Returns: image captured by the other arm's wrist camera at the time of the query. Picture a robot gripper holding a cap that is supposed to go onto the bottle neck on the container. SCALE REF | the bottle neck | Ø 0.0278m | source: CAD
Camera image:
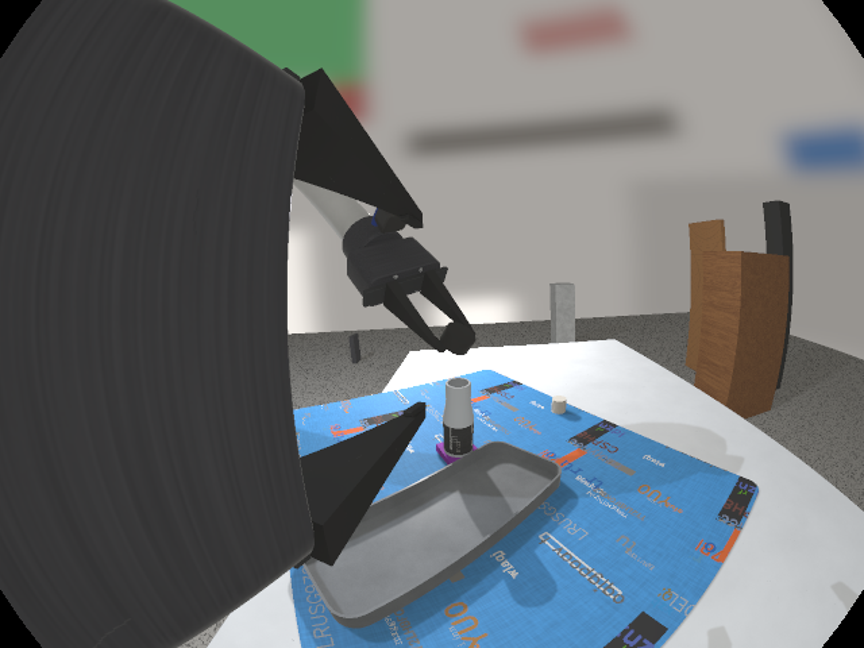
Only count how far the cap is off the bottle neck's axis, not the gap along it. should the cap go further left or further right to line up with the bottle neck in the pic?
further right

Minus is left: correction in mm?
3.8 mm

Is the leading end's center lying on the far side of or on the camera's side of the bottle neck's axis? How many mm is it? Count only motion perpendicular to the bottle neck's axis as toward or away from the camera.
Unclear from this view: probably between 12.0 mm to the camera's side and 2.0 mm to the far side. I'd look again from closer, or from another side.

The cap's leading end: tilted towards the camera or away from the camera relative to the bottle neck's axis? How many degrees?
Away, 20°

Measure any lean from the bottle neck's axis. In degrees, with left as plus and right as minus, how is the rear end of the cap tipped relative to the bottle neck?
-29°

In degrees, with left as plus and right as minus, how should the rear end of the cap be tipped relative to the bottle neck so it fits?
+29°
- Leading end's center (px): (454, 343)
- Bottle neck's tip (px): (458, 382)
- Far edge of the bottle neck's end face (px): (458, 377)
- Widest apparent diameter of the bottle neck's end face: 24 px
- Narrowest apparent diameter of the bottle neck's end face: 11 px
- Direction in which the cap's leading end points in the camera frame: [-0.43, 0.72, 0.54]
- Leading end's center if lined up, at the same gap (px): (457, 342)
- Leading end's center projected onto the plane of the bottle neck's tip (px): (454, 384)
